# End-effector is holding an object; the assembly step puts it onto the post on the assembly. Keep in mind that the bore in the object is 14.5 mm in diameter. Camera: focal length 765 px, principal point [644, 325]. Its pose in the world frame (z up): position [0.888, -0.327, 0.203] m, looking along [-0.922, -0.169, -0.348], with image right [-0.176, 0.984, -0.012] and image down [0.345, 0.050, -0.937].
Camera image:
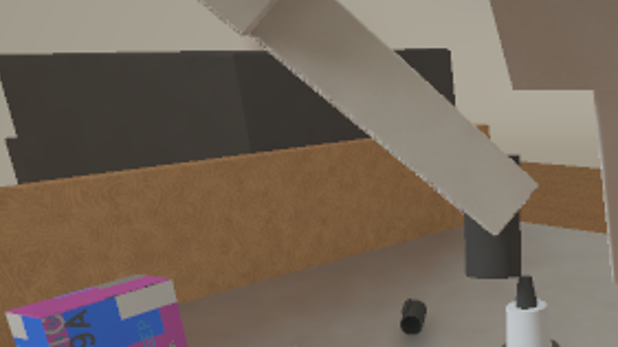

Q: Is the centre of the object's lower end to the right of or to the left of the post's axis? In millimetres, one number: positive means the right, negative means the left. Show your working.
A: Leading end at [493, 275], post at [524, 277]
Gap along the axis ≈ 1.5 mm
Pushed straight on, it lands at [494, 280]
Its miss has a component of 30.9 px to the left
Scale that way ≈ 3.36 px/mm
Offset = 30.9 / 3.36 = 9.2 mm
Answer: -9.2
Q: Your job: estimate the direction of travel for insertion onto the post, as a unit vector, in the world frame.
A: [0.00, 0.00, -1.00]
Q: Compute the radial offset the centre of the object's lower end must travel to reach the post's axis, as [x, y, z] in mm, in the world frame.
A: [-4.3, 8.2, 0.0]
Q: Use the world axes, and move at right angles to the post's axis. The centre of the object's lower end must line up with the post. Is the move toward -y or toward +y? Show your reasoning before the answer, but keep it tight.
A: Move to the right ≈ 9.2 mm, along [-0.35, 0.94, 0.00]
Move further from the camera ≈ 1.1 mm, along [-0.94, -0.35, 0.00]
y: 9.2 × 0.94 + 1.1 × -0.35 = 8.3 mm
Answer: +y
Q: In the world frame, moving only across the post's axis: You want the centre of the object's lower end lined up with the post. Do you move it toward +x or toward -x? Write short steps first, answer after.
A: Move to the right ≈ 9.2 mm, along [-0.35, 0.94, 0.00]
Move further from the camera ≈ 1.1 mm, along [-0.94, -0.35, 0.00]
x: 9.2 × -0.35 + 1.1 × -0.94 = -4.3 mm
Answer: -x
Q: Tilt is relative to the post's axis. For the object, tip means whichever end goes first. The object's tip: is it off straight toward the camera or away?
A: Toward, by 9°.
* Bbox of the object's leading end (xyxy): [465, 272, 521, 279]
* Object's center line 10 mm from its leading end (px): [492, 242]
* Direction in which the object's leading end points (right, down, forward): [-0.02, 0.98, 0.19]
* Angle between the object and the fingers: 51 degrees
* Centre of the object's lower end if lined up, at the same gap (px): [524, 272]
